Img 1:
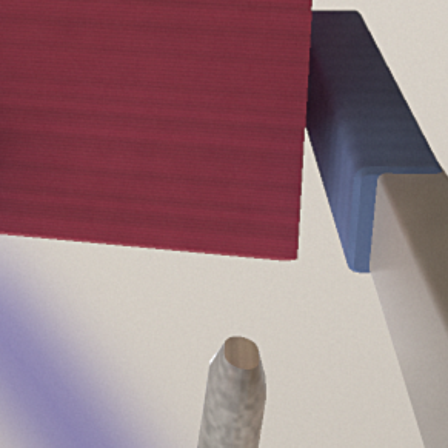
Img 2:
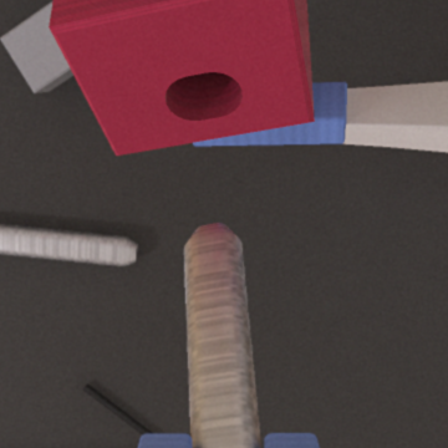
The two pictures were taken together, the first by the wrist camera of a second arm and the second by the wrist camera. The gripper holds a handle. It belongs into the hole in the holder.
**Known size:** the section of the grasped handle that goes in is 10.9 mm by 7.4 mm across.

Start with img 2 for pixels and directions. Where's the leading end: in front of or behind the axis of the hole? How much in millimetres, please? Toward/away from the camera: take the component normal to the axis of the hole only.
7 mm behind
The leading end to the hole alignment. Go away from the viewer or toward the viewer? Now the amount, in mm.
7 mm toward
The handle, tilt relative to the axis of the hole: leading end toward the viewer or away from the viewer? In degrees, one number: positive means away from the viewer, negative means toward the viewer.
+7
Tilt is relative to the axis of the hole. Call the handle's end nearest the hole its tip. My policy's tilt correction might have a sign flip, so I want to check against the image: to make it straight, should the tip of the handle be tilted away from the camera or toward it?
The tip should be tilted toward the camera.
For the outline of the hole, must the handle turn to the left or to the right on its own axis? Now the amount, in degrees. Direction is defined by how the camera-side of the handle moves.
2 deg left
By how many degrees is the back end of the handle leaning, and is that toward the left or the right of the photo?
3°, toward the right.
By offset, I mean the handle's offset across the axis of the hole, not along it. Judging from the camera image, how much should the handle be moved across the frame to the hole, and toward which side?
2 mm toward the left
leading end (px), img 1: (241, 352)
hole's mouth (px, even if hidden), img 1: (186, 157)
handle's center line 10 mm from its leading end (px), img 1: (231, 422)
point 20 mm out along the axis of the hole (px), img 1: (182, 300)
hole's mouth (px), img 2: (203, 97)
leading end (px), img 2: (211, 232)
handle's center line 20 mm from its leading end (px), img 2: (217, 317)
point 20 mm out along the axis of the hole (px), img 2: (201, 178)
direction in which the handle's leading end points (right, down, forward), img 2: [-0.04, -0.84, 0.55]
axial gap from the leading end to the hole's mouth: 27 mm
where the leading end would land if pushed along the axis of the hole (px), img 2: (213, 125)
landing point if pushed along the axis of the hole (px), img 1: (249, 163)
